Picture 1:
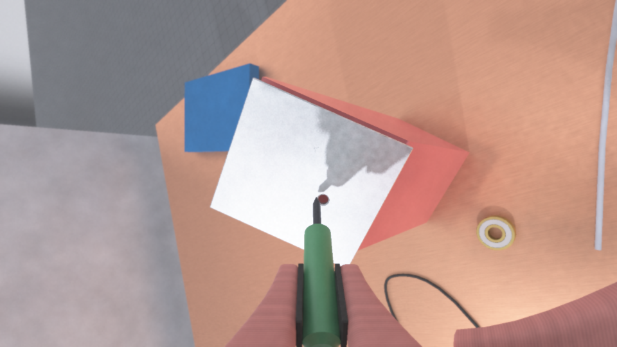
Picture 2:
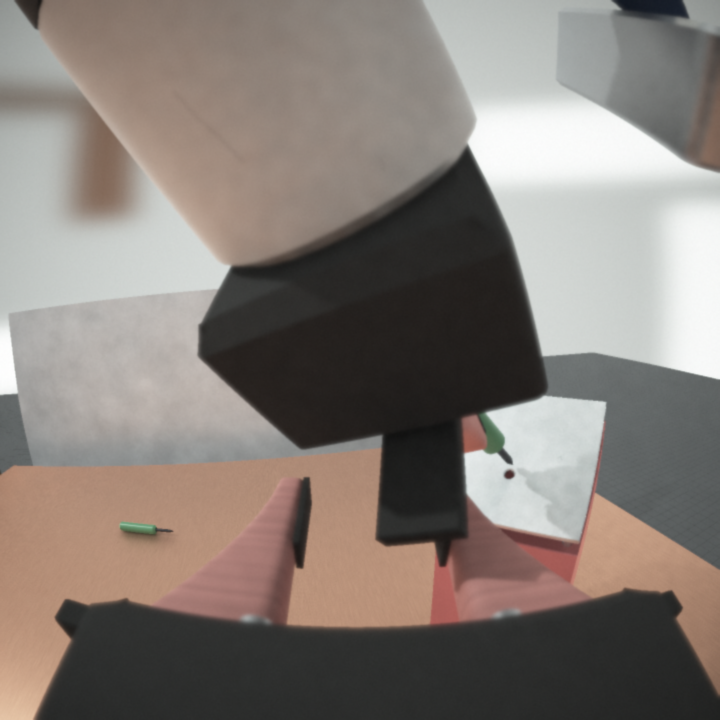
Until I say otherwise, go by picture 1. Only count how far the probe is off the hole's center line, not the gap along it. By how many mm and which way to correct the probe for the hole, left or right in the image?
3.4 mm right
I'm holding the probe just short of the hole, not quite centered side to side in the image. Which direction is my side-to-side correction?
Rightward.
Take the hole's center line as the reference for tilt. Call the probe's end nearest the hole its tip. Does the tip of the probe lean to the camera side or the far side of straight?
It leans to the camera side, by 13°.
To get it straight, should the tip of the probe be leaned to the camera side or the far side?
Lean it 13° to the far side.
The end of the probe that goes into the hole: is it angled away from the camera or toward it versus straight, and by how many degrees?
Toward the camera, 13°
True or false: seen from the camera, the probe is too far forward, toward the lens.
True
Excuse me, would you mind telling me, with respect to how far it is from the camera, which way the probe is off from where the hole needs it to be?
Too near the camera
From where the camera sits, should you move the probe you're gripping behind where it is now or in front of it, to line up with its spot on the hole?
Behind
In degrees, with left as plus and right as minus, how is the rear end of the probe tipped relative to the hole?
-12°
